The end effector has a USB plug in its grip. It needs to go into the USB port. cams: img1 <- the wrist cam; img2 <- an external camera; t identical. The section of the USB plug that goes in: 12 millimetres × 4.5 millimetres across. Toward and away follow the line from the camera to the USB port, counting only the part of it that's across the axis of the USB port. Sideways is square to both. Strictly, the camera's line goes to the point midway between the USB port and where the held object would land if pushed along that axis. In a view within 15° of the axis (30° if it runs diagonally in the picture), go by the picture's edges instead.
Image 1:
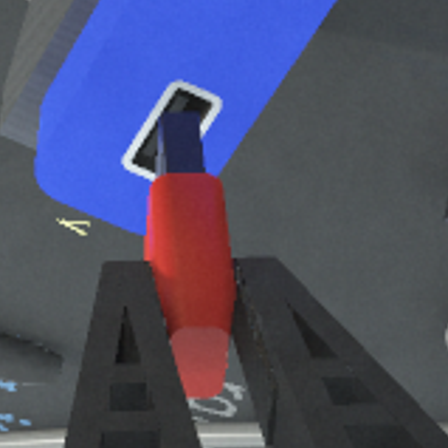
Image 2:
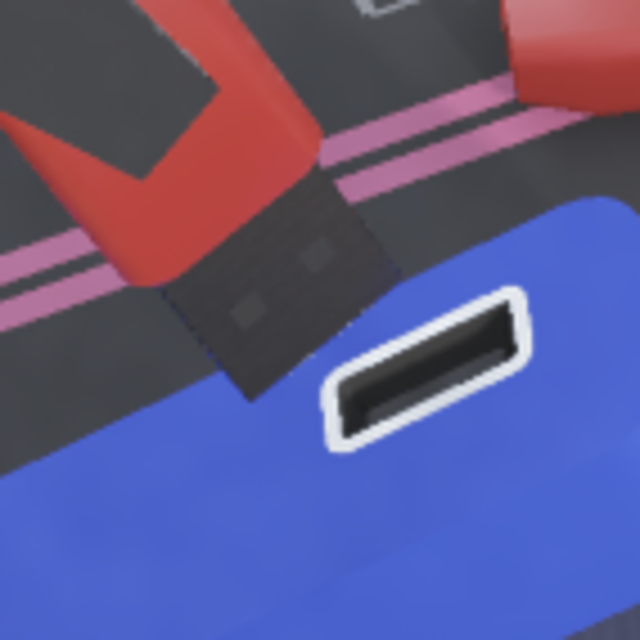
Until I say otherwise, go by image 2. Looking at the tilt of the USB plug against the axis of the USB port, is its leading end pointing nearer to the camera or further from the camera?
Nearer
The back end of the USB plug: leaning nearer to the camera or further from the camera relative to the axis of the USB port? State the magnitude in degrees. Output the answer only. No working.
4 degrees further
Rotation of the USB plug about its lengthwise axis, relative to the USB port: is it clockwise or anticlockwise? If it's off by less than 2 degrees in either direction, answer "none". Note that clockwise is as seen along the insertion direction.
Anticlockwise
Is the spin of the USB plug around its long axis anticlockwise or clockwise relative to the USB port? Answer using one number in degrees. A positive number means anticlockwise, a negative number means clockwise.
25
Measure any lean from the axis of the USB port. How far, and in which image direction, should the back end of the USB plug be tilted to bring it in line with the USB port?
4° to the left
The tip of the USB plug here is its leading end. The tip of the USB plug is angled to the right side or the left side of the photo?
It is angled to the left side.
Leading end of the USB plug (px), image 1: (176, 150)
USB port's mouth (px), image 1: (171, 133)
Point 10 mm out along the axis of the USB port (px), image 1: (170, 181)
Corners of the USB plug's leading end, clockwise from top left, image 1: (160, 110), (199, 110), (191, 189), (154, 189)
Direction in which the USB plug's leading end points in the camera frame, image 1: [0.03, -0.71, 0.70]
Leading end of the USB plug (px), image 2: (315, 327)
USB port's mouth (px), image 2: (426, 369)
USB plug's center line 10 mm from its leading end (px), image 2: (233, 220)
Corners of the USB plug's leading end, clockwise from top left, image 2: (223, 374), (377, 249), (407, 281), (251, 407)
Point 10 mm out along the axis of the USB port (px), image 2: (343, 278)
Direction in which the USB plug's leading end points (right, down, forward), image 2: [0.43, 0.72, 0.55]
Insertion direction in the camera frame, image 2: [0.45, 0.64, 0.62]
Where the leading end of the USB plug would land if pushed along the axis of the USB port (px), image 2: (384, 402)
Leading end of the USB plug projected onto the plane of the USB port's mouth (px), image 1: (176, 111)
